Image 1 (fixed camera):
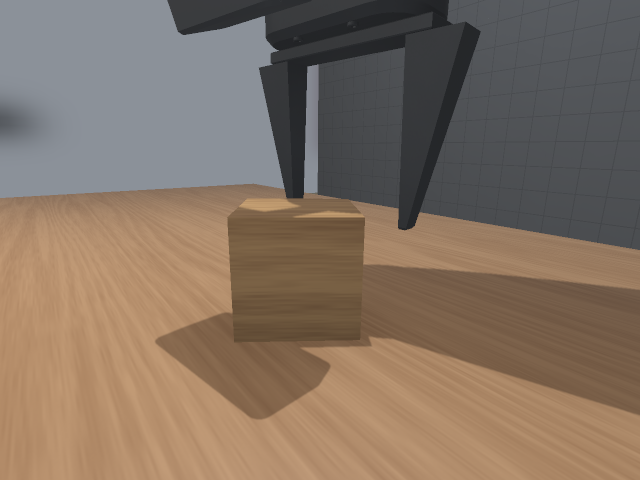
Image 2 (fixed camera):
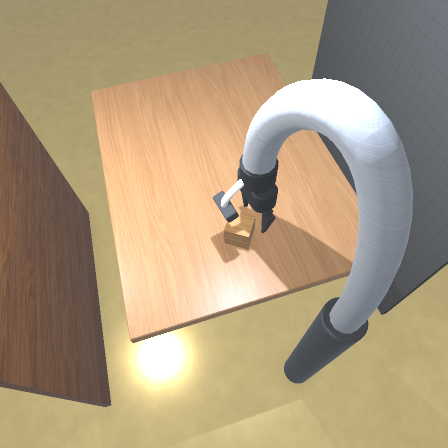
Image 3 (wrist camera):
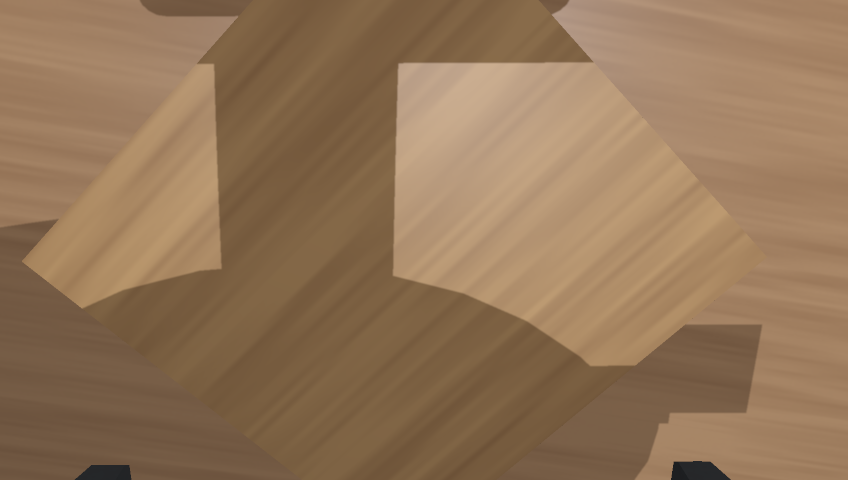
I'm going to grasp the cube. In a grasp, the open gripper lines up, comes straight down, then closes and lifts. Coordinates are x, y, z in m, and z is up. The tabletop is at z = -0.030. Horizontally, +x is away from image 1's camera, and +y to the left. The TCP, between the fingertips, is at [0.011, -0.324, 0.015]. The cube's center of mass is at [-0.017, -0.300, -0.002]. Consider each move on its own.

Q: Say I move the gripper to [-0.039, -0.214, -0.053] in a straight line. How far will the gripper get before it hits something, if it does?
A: About 0.025 m

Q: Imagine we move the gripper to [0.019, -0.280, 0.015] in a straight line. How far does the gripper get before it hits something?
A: About 0.022 m

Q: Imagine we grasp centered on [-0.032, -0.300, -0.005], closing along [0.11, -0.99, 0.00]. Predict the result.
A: It's held firmly, and lifts cleanly.

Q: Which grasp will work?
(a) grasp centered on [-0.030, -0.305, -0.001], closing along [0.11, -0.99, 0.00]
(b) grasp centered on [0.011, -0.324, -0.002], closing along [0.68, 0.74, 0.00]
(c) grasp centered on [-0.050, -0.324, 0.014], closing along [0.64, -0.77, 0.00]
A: (a)

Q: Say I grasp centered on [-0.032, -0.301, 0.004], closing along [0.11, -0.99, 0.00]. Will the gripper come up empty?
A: No

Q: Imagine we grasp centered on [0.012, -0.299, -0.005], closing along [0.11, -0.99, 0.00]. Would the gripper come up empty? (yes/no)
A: no

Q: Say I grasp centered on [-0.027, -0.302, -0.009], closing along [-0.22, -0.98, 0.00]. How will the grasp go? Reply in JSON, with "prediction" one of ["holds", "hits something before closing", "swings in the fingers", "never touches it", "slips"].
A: {"prediction": "holds"}

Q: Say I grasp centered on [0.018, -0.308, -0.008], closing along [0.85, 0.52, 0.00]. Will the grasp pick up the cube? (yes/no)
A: no

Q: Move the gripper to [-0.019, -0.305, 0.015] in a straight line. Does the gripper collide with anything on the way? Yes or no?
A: Yes

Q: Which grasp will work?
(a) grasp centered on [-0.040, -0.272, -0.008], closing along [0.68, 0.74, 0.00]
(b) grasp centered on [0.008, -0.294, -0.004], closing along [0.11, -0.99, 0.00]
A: (b)
